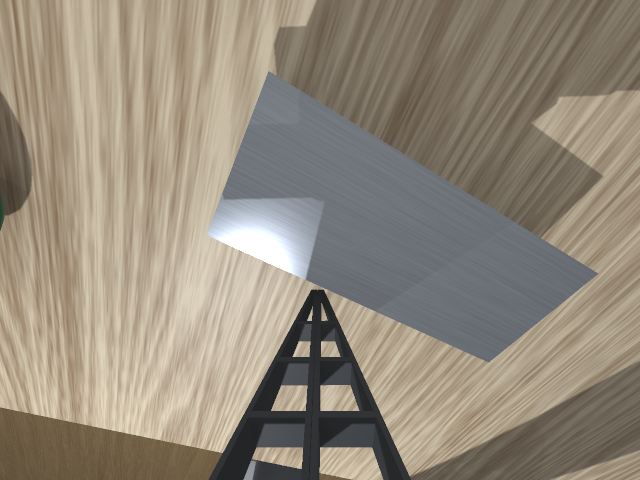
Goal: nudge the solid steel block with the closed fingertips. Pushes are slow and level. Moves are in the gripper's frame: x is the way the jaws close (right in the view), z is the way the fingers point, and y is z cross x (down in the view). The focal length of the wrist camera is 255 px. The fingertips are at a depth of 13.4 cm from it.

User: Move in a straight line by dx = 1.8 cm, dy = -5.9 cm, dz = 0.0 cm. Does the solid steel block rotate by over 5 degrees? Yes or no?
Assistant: Yes

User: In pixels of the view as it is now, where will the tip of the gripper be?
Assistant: [357, 182]

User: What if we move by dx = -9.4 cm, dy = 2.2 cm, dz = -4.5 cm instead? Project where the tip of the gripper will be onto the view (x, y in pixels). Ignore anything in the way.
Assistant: [89, 409]

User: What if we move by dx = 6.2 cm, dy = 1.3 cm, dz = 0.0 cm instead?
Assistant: [433, 313]
